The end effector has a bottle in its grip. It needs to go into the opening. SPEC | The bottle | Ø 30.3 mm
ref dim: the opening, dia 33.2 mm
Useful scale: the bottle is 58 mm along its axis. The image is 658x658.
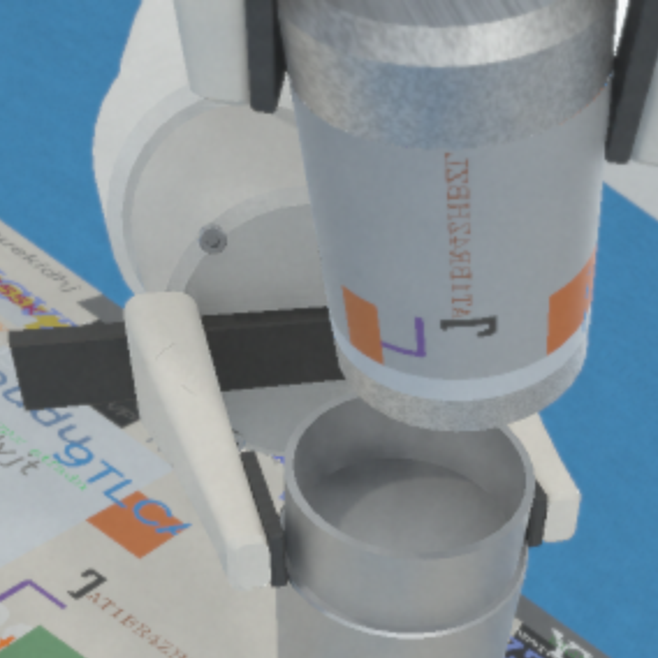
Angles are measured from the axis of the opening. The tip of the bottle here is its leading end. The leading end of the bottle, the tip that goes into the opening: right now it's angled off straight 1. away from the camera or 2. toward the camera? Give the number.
1

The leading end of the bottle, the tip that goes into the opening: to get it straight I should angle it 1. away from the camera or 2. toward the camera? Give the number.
2

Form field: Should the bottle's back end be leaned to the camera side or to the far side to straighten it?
The back end should be leaned 7° to the far side.

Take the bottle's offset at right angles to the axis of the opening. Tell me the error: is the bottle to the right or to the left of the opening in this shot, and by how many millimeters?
To the right, 4.7 millimeters

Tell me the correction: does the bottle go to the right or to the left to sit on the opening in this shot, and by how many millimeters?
To the left, 4.7 millimeters

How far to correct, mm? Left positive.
4.7 mm

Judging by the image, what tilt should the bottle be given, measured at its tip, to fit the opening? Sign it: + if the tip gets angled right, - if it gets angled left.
-8°

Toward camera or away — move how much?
4.3 mm away from the camera.

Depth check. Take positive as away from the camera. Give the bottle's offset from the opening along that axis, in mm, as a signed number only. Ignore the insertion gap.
-4.3
